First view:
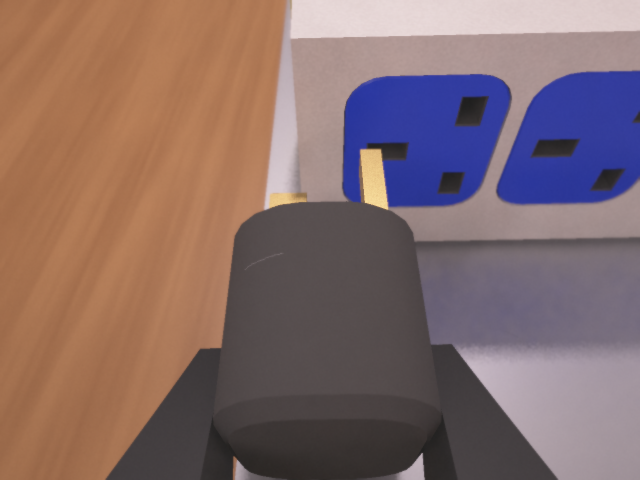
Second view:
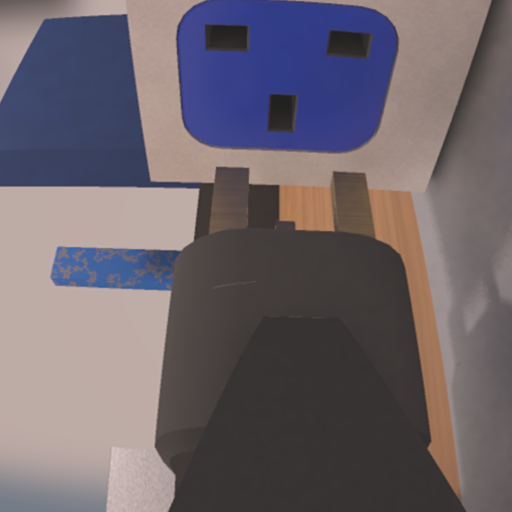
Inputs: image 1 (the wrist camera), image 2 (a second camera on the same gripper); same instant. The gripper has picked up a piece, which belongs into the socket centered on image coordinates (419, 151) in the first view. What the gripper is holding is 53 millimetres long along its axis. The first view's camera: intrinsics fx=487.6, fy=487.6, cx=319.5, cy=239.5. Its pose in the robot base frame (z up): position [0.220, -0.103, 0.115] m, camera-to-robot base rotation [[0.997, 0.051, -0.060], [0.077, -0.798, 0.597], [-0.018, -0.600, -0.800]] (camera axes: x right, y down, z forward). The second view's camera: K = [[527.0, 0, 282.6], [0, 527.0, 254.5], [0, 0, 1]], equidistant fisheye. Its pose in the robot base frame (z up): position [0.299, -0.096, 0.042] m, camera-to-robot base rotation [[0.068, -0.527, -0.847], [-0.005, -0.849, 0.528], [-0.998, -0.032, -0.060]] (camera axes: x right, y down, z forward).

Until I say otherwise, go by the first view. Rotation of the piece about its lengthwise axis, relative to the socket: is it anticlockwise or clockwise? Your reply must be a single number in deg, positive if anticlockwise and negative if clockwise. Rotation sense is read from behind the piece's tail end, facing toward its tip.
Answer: 0.0
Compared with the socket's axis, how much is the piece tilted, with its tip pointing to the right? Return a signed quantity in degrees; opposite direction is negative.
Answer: 0.0
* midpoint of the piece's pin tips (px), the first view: (323,196)
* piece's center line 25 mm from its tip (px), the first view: (324,295)
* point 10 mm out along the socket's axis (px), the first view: (425,182)
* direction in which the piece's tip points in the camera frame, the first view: [-0.01, -0.80, 0.60]
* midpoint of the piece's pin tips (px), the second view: (286,208)
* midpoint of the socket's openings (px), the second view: (284,83)
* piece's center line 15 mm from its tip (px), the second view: (288,267)
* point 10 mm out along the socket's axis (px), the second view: (285,114)
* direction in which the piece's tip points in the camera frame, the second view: [-0.01, -0.80, 0.60]
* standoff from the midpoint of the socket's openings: 12 mm
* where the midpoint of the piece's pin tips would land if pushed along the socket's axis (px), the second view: (286,167)
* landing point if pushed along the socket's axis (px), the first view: (322,158)
